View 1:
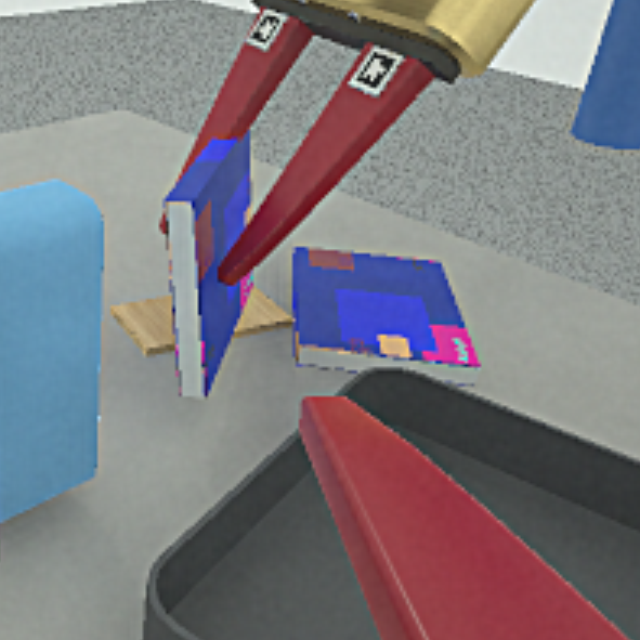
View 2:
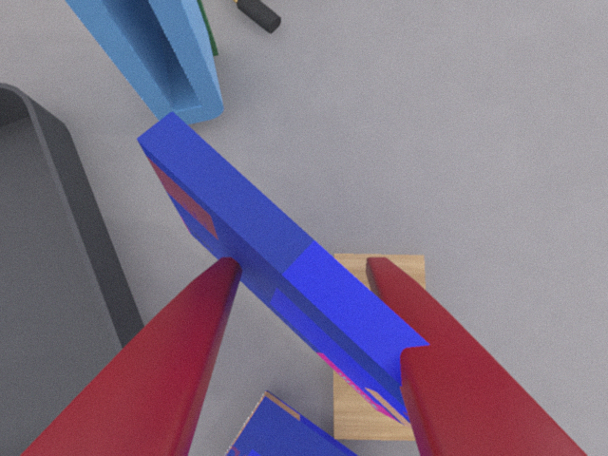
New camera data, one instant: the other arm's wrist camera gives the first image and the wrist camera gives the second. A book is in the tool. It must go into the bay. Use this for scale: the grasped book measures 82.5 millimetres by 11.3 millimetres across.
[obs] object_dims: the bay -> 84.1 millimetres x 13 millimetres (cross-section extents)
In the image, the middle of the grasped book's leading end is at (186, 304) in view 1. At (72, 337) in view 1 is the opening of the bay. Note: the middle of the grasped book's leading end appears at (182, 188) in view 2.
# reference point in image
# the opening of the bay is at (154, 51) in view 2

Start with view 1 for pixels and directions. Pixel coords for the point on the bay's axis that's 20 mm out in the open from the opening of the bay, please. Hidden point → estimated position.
(119, 320)
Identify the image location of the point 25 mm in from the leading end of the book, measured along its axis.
(201, 277)
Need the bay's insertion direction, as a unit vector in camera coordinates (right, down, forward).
[-0.78, 0.29, -0.55]
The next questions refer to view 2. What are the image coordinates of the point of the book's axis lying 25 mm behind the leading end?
(234, 236)
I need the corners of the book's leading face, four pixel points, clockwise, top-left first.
(137, 137), (169, 111), (207, 216), (189, 231)
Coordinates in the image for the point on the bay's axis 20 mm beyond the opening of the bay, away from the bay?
(163, 99)
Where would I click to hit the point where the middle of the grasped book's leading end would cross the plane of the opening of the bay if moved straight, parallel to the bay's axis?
(158, 57)
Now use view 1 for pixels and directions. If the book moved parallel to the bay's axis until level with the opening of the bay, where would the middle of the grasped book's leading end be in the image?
(72, 346)
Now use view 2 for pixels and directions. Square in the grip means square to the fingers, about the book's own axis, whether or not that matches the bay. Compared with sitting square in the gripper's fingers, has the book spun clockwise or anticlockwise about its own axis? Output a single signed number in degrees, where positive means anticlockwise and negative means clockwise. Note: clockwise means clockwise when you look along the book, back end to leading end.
-10.8
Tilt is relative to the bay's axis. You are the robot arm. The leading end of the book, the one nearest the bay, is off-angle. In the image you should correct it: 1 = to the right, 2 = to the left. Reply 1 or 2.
1
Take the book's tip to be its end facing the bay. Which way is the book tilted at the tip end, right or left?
Left
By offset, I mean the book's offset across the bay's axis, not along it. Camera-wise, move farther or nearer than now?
Nearer
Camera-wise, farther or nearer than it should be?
Farther
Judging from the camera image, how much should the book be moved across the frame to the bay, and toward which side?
1 mm toward the left
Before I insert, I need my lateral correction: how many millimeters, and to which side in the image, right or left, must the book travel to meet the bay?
1 mm, left
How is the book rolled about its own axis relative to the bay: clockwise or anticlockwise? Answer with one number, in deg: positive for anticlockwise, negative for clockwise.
-9.4
